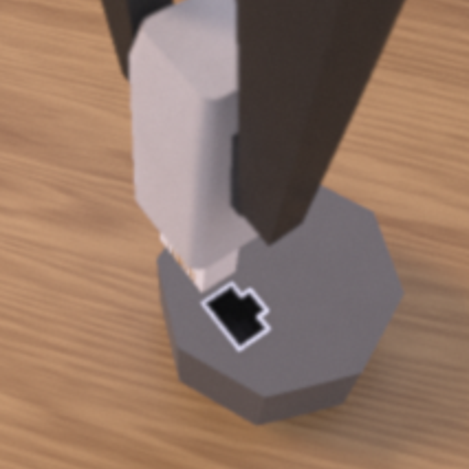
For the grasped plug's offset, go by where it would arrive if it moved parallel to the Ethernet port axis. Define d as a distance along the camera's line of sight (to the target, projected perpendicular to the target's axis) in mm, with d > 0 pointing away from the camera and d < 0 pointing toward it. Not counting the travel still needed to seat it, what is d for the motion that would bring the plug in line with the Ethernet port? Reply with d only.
3.5
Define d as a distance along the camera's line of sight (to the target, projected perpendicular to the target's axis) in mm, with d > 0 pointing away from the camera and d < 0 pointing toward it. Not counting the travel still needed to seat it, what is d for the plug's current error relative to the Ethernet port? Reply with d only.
-3.5
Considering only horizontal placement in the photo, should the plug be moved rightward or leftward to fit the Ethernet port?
It should be moved rightward.
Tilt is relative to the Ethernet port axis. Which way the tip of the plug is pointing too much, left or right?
It points too much to the left.
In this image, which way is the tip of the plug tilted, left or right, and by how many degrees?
Left, 2 degrees
